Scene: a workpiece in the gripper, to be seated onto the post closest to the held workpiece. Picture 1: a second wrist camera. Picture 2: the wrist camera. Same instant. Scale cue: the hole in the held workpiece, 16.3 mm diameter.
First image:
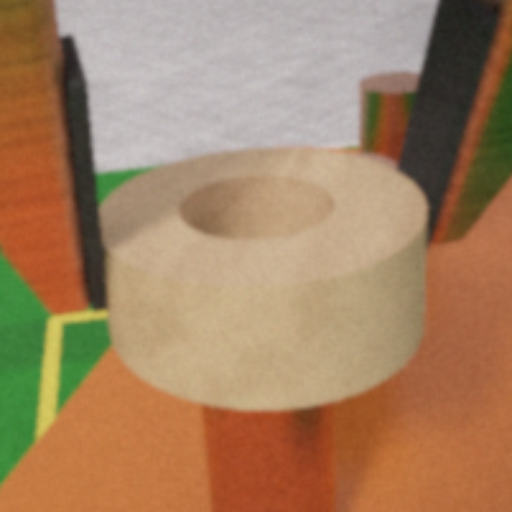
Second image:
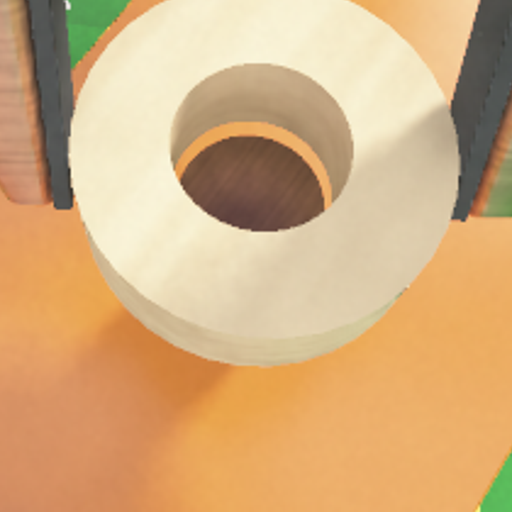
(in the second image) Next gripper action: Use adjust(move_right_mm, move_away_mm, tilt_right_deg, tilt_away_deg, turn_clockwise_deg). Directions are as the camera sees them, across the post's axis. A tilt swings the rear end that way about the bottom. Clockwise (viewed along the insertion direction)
adjust(0.1, -0.1, 0, 0, 0)

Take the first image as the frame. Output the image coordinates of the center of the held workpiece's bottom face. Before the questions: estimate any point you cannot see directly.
(261, 314)

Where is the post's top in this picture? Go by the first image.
(262, 333)

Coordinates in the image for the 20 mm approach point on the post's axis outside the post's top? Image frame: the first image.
(252, 171)

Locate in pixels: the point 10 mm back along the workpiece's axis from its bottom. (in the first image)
(257, 234)

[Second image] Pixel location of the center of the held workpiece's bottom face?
(250, 194)

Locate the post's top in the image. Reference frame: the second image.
(249, 203)

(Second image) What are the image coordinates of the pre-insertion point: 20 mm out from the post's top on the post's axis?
(264, 128)

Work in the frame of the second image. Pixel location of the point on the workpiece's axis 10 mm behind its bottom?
(257, 158)

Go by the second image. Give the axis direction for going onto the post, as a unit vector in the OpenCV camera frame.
[0.08, 0.42, 0.90]

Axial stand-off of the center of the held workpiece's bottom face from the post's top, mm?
3 mm

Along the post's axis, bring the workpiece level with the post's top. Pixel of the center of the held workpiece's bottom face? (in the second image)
(248, 202)

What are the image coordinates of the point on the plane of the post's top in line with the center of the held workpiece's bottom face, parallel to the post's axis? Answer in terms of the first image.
(263, 333)
